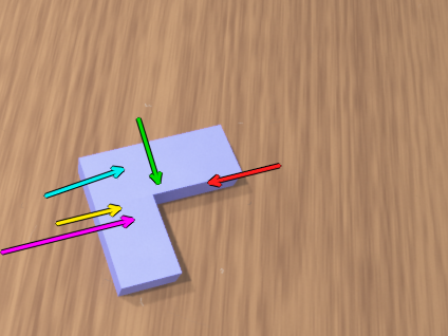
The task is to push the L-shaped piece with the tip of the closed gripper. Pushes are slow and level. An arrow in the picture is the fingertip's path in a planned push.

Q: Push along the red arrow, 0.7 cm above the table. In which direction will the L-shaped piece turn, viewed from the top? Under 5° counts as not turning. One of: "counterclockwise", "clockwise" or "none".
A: none
